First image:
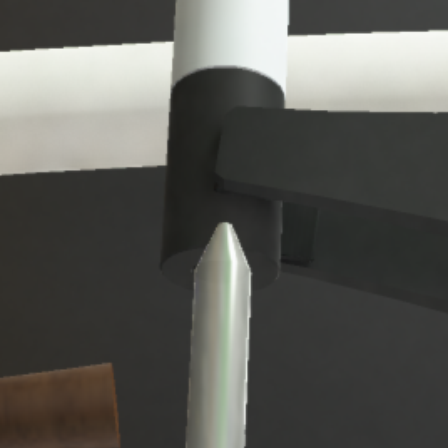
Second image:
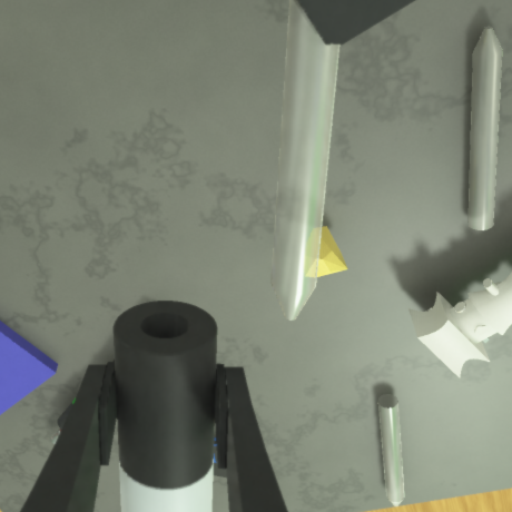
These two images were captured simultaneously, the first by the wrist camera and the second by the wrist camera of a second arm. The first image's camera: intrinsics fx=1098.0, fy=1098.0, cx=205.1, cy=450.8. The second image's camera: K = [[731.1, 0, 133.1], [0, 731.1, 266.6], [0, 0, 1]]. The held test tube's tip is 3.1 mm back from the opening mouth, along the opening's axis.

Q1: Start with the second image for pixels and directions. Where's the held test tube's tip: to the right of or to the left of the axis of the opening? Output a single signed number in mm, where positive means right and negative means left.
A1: 26

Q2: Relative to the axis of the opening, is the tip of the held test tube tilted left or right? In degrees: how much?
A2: 0 degrees

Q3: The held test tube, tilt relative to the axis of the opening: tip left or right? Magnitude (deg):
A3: 0 degrees
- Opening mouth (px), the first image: [219, 272]
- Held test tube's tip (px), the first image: [225, 225]
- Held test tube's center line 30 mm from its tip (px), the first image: [217, 404]
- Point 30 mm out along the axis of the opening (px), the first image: [212, 428]
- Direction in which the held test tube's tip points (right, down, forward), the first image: [0.05, -0.97, 0.24]
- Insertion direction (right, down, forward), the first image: [0.05, -0.97, 0.24]
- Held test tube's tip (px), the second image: [290, 317]
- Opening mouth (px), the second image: [165, 325]
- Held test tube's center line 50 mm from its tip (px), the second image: [310, 73]
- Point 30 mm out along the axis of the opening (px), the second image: [164, 193]
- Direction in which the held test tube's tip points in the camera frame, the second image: [0.03, 0.89, 0.45]
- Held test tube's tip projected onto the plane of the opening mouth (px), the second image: [289, 330]
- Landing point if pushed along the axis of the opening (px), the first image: [225, 207]
